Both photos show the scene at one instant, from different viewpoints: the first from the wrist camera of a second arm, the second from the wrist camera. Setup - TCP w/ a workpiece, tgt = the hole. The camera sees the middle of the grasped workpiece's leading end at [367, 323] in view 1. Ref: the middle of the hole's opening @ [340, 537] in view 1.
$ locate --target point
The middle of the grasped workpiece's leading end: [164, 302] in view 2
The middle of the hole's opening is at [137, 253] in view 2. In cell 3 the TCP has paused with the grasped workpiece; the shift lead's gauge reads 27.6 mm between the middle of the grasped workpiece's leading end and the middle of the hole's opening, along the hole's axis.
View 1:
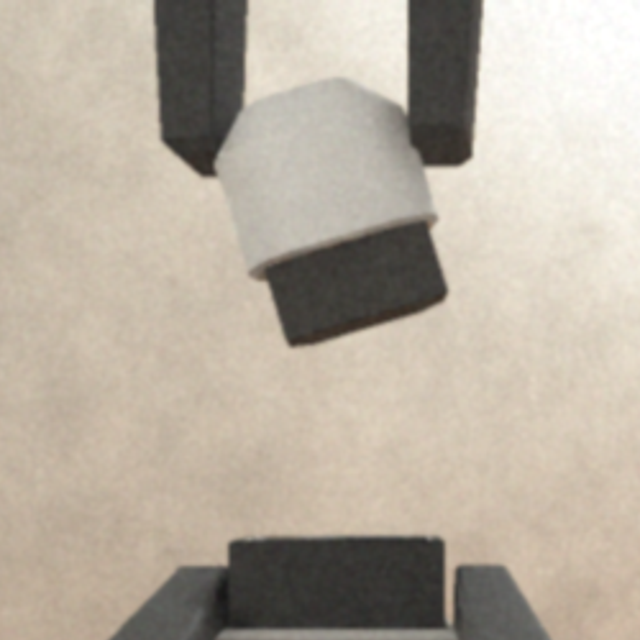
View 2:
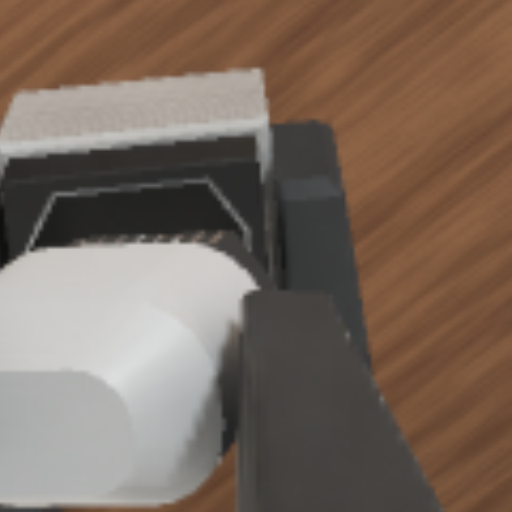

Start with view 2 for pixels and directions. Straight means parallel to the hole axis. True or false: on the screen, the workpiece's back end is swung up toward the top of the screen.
False
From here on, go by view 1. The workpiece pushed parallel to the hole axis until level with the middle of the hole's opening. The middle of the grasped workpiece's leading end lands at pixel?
[367, 536]
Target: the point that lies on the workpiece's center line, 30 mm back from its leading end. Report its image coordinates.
[301, 110]
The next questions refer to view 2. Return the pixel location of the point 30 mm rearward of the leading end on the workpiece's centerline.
[46, 426]
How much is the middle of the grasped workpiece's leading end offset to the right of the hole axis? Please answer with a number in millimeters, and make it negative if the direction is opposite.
3.2
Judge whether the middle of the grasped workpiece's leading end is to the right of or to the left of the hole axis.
Right
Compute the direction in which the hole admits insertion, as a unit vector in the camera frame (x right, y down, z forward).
[-0.02, -0.36, 0.93]
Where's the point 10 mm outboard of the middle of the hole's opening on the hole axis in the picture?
[135, 280]
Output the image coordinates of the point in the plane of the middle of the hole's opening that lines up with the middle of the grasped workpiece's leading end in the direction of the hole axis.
[168, 225]
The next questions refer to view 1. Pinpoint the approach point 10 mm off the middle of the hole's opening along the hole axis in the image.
[340, 458]
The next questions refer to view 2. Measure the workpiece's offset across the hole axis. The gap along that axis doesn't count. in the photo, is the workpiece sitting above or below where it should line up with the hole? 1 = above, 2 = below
1
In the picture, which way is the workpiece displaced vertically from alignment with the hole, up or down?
Up
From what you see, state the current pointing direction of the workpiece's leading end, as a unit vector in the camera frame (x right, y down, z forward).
[0.27, -0.39, 0.88]
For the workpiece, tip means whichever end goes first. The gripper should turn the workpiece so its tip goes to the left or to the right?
So the tip goes to the left.
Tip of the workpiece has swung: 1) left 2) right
2
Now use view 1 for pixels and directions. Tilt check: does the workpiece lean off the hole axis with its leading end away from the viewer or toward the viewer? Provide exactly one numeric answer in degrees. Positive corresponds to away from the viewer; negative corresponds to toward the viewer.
1
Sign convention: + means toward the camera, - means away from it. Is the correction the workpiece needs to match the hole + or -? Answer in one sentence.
The correction is +.
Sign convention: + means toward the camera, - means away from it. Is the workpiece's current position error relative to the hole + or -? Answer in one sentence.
The error is -.
